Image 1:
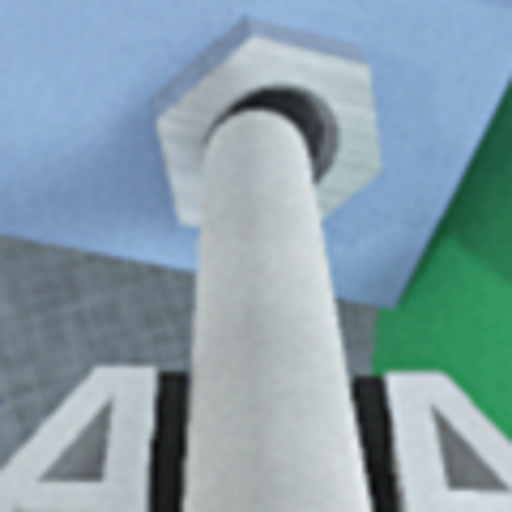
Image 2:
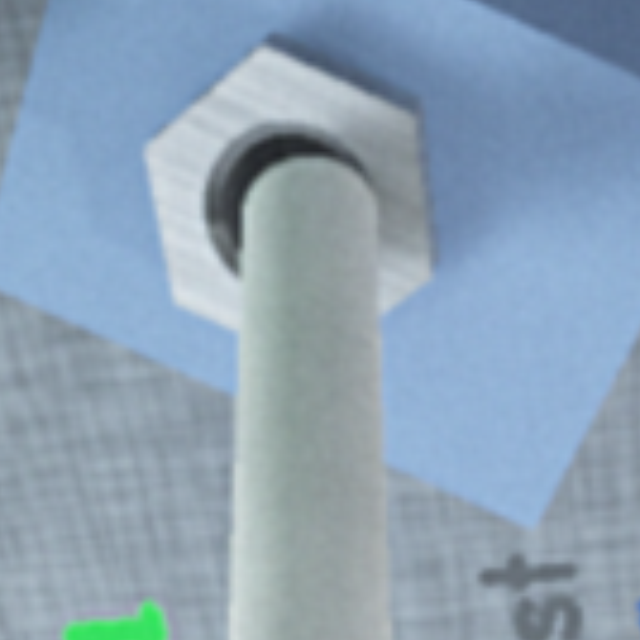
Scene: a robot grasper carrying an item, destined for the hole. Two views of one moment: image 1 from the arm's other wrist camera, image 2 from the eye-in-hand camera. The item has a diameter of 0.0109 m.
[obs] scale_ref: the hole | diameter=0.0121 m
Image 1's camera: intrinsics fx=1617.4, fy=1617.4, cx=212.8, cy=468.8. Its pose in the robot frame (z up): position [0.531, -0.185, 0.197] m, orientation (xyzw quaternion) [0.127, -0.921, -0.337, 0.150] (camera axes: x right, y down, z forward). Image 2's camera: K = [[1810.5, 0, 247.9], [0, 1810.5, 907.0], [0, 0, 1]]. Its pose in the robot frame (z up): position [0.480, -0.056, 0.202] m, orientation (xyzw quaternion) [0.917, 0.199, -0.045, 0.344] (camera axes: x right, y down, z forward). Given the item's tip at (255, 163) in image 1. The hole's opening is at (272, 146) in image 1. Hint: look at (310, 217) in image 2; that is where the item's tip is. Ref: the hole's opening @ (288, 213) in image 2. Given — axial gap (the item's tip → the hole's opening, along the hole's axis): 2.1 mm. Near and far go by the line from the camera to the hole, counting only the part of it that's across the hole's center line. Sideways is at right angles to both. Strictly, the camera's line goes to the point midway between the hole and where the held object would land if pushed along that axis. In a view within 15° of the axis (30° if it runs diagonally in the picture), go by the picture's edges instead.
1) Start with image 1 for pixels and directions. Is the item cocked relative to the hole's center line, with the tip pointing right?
Yes

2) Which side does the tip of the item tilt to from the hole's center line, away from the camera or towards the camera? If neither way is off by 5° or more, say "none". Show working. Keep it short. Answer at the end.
Tip at (255, 163)
50 mm back along its center line: (265, 327)
If it were straight, that would be at (383, 480)
The difference has a component of 159.1 px towards the camera
At about 9.29 px/mm, that's 159.1 / 9.29 = 17.1 mm
Its back end leans asin(17.1 / 50) = 20° that way, so its tip points away from the camera
Answer: Away
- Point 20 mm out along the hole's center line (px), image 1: (317, 252)
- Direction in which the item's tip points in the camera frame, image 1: [0.01, -0.42, 0.91]
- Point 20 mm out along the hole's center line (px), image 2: (234, 299)
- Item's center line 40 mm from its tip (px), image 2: (310, 571)
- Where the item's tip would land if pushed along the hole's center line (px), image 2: (314, 209)
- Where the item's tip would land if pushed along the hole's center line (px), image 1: (251, 152)
